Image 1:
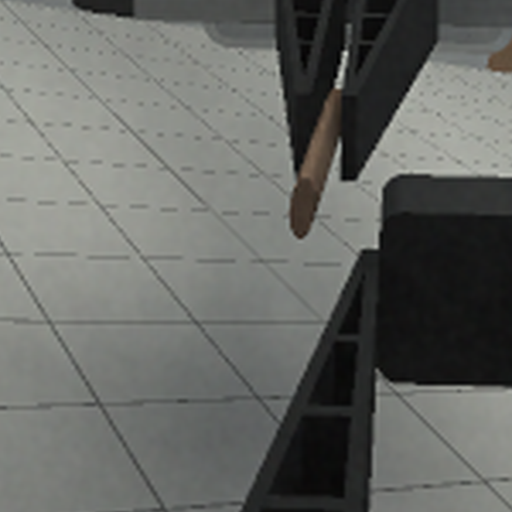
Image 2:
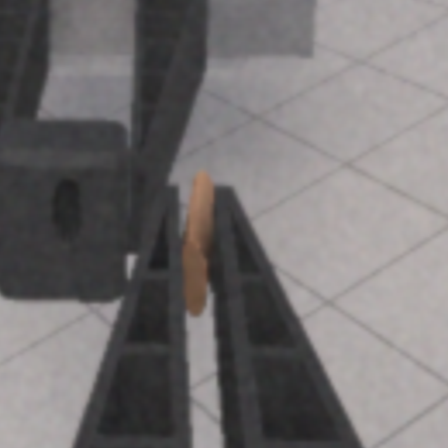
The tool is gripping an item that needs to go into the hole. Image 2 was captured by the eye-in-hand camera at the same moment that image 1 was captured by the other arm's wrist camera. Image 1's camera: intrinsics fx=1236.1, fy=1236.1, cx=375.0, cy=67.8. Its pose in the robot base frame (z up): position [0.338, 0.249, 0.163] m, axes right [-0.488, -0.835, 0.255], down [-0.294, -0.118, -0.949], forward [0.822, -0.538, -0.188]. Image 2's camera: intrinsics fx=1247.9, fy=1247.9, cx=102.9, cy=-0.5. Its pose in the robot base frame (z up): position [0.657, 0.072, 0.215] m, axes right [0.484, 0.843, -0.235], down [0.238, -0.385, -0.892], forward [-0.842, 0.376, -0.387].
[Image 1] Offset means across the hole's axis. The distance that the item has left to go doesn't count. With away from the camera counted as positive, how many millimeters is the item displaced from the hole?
-1 mm
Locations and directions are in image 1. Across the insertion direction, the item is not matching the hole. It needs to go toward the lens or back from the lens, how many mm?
Back from the lens, 1 mm.
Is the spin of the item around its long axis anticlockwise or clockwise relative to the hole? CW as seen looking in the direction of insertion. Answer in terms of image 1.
anticlockwise
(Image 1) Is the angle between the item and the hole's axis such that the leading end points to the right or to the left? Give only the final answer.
left
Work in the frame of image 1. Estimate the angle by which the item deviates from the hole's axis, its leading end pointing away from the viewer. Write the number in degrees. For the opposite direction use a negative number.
7
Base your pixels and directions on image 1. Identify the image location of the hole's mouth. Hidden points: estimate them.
[445, 229]
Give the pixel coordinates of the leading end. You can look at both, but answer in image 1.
[302, 209]
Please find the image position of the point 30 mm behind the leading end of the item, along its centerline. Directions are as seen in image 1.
[332, 122]
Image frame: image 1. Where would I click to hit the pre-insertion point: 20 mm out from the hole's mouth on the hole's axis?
[442, 179]
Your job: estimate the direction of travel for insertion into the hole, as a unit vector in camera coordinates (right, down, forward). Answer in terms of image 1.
[-0.03, 0.31, -0.95]
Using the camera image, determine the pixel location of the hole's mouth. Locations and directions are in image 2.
[67, 212]
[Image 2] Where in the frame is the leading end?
[204, 204]
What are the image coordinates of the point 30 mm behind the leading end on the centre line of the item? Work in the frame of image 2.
[194, 272]
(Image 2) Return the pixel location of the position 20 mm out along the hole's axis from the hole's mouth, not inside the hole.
[58, 271]
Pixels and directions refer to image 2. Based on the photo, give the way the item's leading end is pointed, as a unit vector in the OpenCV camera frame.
[0.13, -0.16, 0.98]
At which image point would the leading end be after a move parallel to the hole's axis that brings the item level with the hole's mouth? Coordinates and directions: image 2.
[204, 201]
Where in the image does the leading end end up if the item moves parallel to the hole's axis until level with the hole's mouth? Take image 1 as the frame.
[301, 211]
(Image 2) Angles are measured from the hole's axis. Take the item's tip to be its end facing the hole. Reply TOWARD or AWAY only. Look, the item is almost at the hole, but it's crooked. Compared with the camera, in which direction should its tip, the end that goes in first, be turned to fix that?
TOWARD
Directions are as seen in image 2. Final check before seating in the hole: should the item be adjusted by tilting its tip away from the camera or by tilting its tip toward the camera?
It should be adjusted by tilting its tip 7° toward the camera.
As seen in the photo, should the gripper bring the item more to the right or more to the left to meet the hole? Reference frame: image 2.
It should bring it more to the left.
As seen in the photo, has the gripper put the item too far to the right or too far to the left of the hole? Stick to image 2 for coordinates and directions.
It has put it too far to the right.
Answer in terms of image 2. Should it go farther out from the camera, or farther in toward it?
Farther out from the camera, 3 mm.
